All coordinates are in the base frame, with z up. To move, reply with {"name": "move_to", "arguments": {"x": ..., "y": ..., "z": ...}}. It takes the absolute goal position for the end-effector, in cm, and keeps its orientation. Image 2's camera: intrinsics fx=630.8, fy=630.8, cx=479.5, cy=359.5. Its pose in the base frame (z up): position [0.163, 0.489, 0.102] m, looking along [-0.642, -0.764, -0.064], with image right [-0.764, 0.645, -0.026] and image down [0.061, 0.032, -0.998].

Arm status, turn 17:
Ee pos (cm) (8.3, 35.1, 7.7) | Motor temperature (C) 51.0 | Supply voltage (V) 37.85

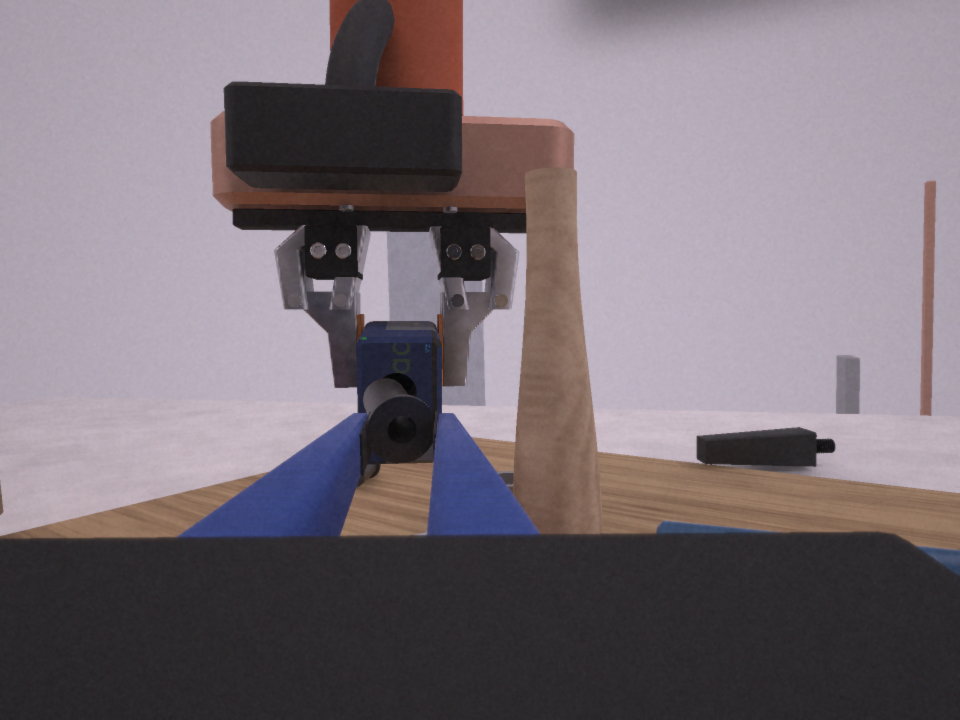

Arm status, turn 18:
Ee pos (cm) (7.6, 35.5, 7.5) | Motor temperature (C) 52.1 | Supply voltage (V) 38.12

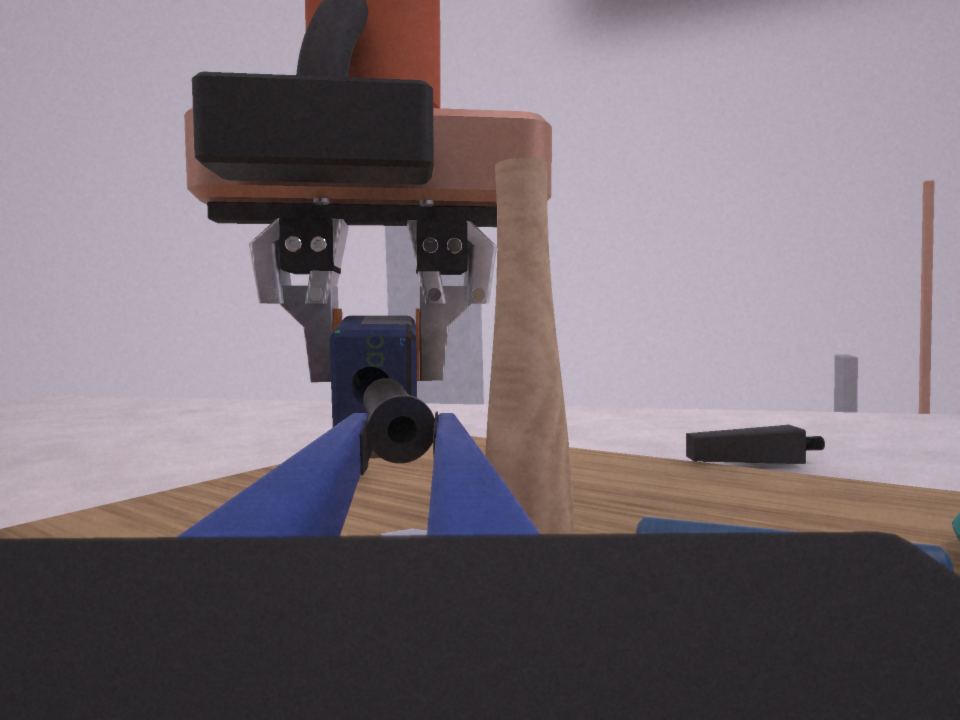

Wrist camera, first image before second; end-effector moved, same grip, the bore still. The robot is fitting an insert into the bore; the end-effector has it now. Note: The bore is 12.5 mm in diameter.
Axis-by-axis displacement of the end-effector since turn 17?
(-0.7, 0.4, -0.2)

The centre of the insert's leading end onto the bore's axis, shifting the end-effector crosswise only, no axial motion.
{"name": "move_to", "arguments": {"x": 8.0, "y": 35.2, "z": 7.5}}

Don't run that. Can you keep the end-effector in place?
{"name": "move_to", "arguments": {"x": 7.6, "y": 35.5, "z": 7.5}}
